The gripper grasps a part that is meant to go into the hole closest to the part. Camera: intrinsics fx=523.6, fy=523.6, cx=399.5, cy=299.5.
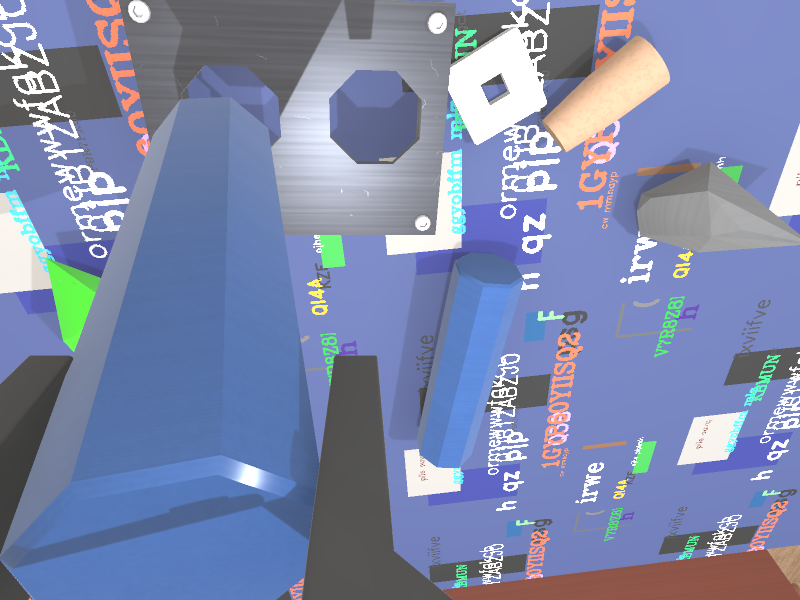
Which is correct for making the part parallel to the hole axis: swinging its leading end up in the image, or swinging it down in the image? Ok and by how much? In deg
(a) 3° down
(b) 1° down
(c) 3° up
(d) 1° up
a
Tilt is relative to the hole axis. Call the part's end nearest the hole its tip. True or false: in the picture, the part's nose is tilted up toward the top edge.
True
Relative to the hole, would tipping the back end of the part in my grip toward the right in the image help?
No
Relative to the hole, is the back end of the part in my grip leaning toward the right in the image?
Yes
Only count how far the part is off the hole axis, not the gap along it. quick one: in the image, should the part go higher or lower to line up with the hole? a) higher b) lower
a
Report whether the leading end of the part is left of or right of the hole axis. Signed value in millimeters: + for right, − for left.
+0.2
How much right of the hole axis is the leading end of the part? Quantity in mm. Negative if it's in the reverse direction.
+0.2
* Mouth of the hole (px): (232, 116)
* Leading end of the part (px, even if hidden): (216, 151)
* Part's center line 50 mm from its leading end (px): (209, 235)
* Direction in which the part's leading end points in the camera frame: [-0.25, -0.58, 0.78]
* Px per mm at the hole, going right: 3.1
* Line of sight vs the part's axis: 20°
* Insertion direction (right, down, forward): [-0.09, -0.55, 0.83]
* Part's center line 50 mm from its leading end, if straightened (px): (168, 228)
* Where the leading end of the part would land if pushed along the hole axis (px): (233, 123)
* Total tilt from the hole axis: 9°
